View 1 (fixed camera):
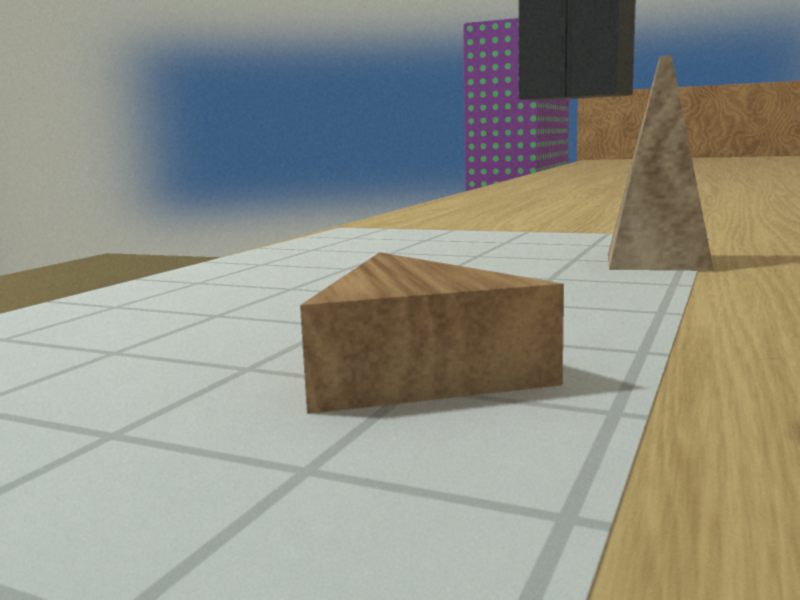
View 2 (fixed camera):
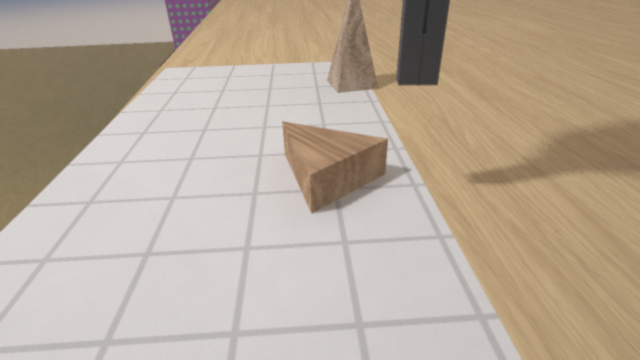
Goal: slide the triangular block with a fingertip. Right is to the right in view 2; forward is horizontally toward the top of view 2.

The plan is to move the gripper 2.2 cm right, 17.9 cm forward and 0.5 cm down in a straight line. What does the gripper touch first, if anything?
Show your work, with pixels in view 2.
Path of the gripper's tip: (416, 82) to (397, 25)
Height above the table: 6.7 cm to 6.2 cm
Nothing is in the way.
Answer: Nothing
